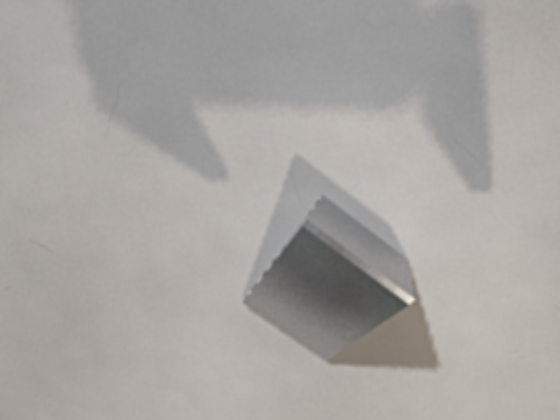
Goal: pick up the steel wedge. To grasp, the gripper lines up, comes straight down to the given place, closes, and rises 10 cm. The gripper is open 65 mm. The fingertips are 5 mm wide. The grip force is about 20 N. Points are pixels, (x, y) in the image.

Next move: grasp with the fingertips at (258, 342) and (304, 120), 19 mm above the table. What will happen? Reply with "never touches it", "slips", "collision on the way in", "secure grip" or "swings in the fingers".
slips
